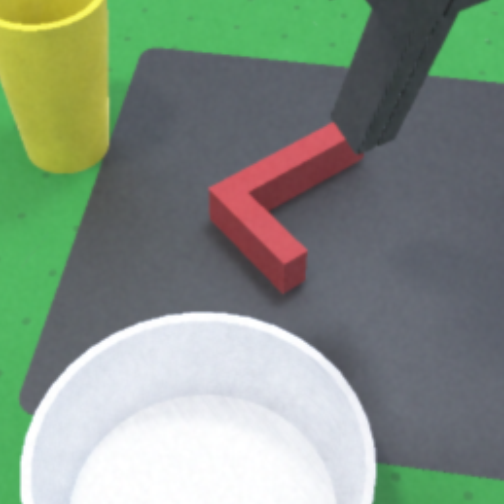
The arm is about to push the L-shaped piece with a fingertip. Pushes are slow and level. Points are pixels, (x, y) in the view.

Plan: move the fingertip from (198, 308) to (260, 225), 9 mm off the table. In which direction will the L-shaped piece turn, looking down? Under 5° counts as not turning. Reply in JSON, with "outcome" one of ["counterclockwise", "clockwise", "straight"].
{"outcome": "straight"}
